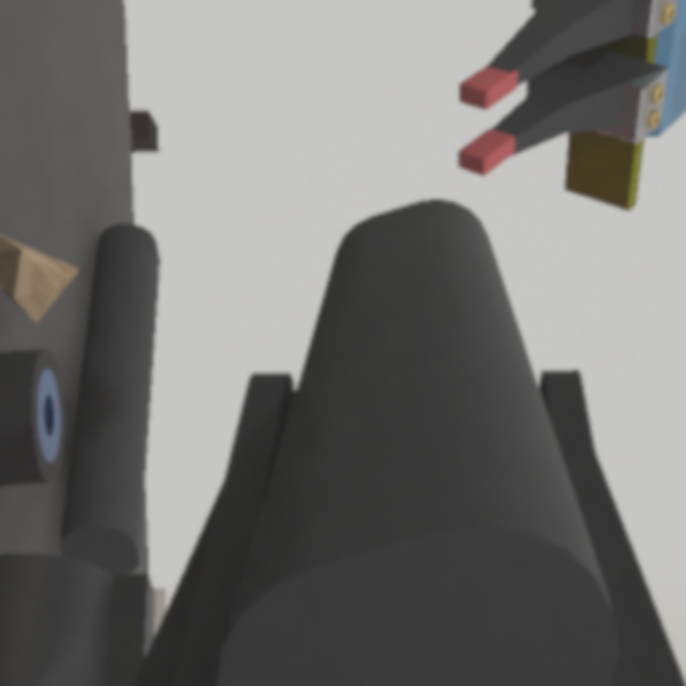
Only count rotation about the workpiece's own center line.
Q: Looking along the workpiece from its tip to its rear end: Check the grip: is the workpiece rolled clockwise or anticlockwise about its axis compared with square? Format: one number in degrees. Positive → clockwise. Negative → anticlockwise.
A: 17

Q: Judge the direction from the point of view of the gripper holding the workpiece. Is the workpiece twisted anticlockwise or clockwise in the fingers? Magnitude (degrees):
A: anticlockwise, 17 degrees
